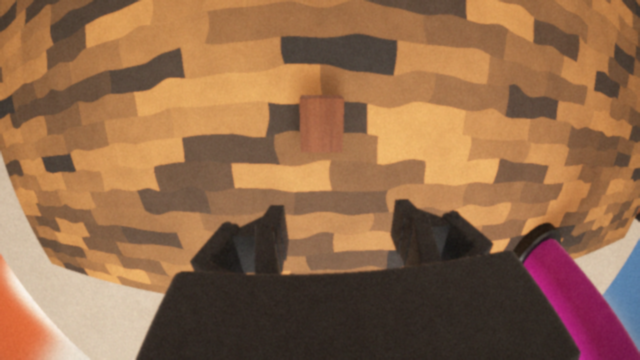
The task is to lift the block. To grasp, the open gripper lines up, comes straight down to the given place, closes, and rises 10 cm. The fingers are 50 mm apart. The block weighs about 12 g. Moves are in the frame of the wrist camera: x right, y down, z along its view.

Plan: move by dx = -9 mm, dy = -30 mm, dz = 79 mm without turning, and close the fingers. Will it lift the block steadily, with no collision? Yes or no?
No

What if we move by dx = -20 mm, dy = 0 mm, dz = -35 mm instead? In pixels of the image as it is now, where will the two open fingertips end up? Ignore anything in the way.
(216, 238) and (362, 234)

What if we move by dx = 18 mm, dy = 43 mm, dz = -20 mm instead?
(325, 326) and (434, 313)
